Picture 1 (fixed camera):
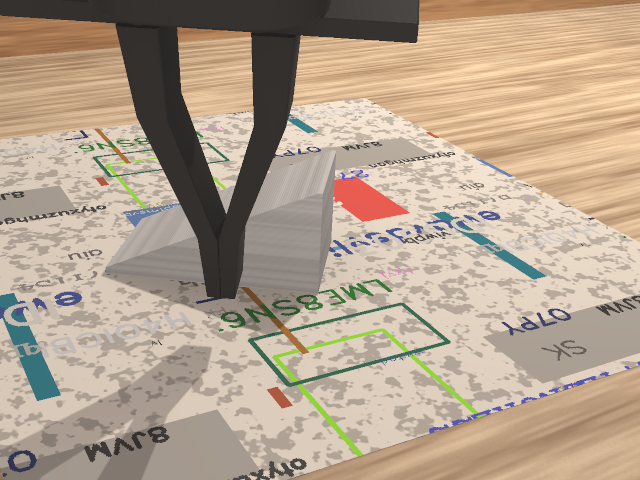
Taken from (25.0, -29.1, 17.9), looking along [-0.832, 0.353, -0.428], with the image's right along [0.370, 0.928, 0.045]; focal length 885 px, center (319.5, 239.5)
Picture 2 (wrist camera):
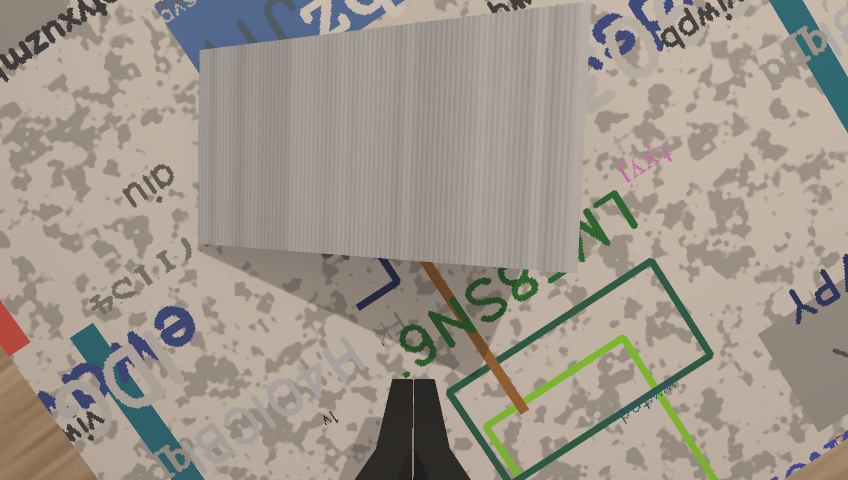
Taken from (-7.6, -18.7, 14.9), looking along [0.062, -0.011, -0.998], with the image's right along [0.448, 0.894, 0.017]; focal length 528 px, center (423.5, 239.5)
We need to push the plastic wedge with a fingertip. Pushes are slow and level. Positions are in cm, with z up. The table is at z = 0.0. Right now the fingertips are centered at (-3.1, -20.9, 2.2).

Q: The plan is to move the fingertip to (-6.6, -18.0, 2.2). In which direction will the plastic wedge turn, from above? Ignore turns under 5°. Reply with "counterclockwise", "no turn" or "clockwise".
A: counterclockwise

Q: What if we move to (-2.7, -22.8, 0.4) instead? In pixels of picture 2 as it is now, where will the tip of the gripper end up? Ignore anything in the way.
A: (361, 427)

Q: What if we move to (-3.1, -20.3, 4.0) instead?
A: (442, 428)
